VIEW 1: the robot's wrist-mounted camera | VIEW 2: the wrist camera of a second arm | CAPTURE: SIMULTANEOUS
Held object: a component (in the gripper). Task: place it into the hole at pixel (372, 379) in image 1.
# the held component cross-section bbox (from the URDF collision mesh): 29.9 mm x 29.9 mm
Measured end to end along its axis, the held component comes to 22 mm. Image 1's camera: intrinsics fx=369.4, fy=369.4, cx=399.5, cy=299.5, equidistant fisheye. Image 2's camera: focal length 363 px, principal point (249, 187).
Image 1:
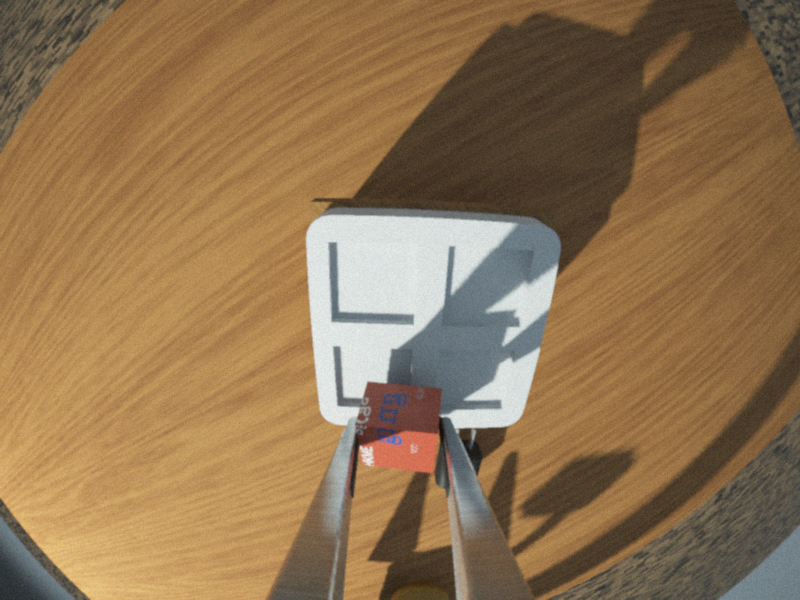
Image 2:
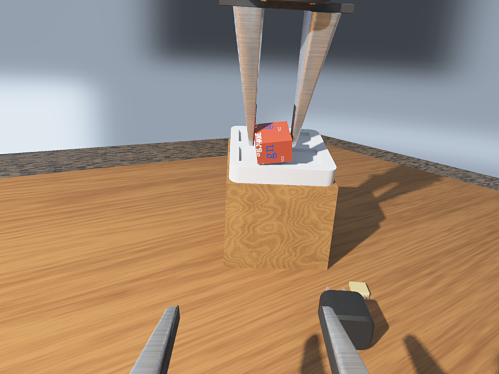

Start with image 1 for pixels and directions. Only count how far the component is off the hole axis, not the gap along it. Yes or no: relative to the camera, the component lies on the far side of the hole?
Yes
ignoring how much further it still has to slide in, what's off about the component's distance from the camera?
it's too far
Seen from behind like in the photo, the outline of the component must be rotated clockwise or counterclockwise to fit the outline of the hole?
clockwise
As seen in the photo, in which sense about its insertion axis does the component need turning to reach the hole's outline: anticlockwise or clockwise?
clockwise
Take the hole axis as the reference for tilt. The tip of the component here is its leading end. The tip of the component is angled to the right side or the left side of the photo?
It is angled to the right side.
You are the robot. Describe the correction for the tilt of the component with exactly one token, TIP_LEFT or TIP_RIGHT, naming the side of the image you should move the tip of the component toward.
TIP_LEFT
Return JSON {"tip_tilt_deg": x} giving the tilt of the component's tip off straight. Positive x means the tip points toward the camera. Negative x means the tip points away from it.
{"tip_tilt_deg": 12}
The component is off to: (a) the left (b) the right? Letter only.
b
